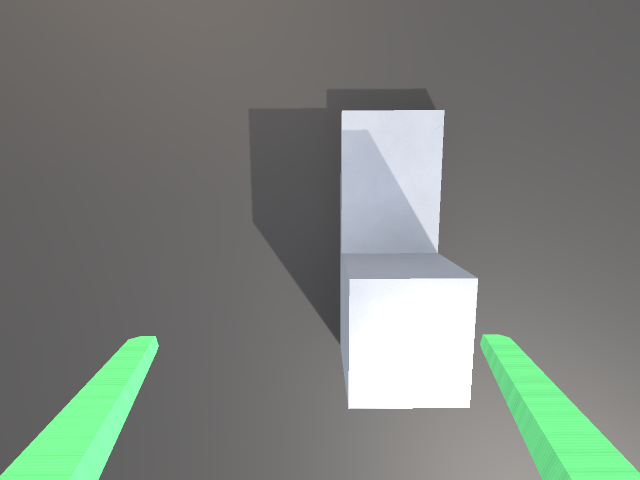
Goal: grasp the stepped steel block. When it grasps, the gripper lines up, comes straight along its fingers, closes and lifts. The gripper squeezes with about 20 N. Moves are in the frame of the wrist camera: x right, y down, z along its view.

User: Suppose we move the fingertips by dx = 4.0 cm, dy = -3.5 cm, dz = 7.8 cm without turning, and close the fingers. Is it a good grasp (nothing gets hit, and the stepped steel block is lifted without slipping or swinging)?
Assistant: No.
